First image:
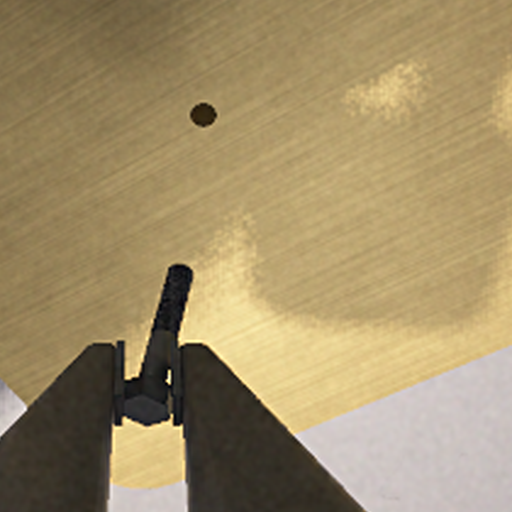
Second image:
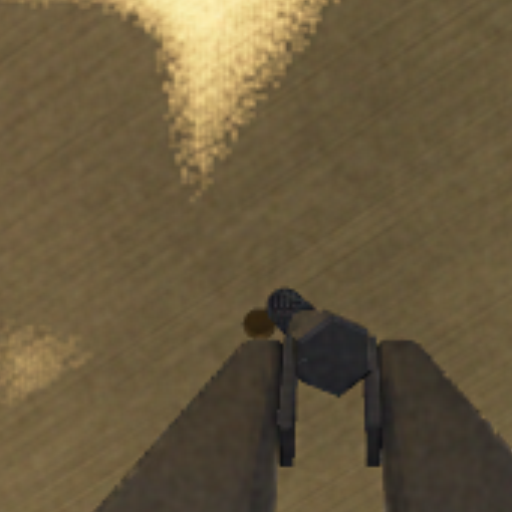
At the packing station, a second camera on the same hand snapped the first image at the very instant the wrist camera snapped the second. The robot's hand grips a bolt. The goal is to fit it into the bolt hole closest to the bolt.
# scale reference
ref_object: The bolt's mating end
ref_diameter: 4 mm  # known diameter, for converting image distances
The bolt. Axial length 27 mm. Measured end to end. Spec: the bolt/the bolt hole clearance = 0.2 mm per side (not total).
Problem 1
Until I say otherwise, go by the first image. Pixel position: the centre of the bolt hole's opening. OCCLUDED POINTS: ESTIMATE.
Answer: [203, 115]

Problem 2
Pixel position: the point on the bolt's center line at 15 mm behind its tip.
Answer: [161, 345]

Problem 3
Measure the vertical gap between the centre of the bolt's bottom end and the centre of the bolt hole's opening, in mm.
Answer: 29.1 mm

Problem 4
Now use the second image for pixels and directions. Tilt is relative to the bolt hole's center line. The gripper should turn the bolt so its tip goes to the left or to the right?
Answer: So the tip goes to the right.

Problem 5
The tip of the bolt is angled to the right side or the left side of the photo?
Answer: It is angled to the left side.

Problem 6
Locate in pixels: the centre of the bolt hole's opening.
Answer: [259, 324]

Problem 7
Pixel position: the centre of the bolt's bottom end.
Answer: [283, 305]

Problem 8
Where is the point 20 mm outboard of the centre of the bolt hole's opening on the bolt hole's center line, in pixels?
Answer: [261, 376]

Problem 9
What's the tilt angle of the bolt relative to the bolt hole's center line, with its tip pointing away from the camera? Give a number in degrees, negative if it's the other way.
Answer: +7

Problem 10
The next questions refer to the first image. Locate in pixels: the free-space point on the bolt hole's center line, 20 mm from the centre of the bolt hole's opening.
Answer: [201, 176]

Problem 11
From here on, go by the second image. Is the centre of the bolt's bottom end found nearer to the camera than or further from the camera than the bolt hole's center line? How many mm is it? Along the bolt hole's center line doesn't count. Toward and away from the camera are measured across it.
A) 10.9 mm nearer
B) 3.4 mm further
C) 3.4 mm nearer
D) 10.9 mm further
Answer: A

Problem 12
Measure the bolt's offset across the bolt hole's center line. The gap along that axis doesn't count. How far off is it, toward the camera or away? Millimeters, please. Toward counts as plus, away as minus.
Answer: +10.9 mm

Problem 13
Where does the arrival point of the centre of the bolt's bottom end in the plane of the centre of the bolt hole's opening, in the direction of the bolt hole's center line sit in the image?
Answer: [278, 240]

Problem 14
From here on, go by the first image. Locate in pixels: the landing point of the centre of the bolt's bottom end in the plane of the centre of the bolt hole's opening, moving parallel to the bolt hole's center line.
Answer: [186, 173]

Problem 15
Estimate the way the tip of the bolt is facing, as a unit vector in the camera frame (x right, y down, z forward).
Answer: [0.20, -0.66, 0.72]

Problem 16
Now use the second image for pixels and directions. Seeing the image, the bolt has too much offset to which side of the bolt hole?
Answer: The right

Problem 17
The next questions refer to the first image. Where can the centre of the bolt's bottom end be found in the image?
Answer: [180, 272]

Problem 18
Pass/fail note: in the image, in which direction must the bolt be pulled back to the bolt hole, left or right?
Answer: Right

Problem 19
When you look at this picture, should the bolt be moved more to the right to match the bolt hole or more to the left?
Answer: right
